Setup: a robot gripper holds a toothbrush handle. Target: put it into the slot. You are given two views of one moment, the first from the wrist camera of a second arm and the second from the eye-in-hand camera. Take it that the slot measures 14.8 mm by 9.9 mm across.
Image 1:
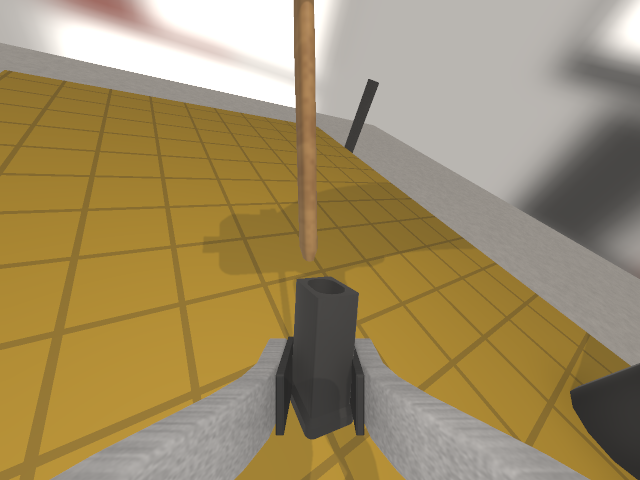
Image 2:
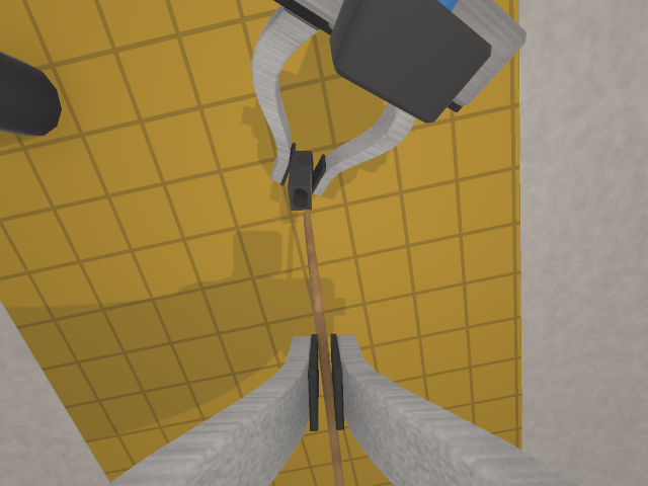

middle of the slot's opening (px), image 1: (325, 285)
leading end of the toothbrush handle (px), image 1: (308, 259)
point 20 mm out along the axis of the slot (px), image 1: (329, 222)
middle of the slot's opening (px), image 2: (300, 198)
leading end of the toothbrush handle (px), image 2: (306, 214)
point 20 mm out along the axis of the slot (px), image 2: (298, 220)
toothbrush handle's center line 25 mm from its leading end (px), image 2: (310, 242)
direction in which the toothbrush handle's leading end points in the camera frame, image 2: [-0.13, -0.70, 0.70]
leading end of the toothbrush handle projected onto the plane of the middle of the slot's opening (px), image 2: (306, 206)
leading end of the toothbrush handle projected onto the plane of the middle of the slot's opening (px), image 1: (307, 280)
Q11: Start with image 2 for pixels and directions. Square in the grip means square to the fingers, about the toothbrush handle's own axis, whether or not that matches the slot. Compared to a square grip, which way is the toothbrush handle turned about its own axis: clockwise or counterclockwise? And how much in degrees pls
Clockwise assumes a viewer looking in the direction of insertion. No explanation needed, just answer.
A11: 3 degrees clockwise
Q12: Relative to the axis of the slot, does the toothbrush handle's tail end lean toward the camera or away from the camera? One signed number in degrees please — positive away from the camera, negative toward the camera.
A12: -3
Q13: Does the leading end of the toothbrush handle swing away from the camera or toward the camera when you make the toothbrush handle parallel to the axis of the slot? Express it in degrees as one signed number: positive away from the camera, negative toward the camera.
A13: -3
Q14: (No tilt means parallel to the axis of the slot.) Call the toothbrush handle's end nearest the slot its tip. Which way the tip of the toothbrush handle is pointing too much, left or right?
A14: It points too much to the left.
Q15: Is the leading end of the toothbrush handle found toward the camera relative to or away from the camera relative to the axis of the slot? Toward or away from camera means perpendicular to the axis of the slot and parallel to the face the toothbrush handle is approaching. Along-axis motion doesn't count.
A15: away
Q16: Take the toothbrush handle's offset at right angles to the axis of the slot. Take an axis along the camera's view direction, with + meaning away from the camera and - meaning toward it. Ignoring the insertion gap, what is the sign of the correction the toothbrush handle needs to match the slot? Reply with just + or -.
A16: -
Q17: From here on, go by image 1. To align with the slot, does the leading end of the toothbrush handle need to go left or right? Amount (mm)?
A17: 6.0 mm right
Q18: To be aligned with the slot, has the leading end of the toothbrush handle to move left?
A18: no
